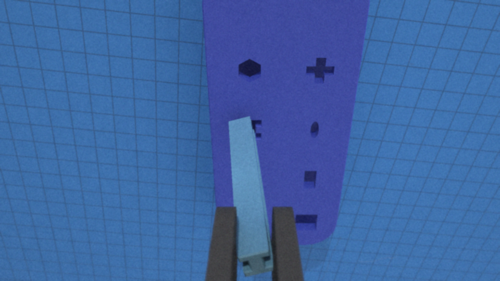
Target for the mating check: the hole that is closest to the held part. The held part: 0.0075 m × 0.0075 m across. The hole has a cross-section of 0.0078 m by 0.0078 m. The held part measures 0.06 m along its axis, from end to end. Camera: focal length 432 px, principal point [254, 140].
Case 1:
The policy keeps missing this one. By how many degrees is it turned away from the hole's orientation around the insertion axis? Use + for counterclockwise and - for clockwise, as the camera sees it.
14°

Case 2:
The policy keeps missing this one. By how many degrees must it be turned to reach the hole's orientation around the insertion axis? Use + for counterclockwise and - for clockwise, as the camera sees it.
-14°

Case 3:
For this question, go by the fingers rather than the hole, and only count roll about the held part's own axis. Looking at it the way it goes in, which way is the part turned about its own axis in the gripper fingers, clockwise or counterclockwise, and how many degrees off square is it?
14° counterclockwise

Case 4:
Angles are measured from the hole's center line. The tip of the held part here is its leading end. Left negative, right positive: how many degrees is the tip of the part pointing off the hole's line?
-5°

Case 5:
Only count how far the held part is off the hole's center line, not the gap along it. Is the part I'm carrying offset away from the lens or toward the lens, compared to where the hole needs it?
It's offset toward the lens.

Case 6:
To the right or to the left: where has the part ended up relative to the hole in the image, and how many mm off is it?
To the left, 3 mm

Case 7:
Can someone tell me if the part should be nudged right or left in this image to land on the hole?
It should be nudged right.

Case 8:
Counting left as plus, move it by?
-3 mm
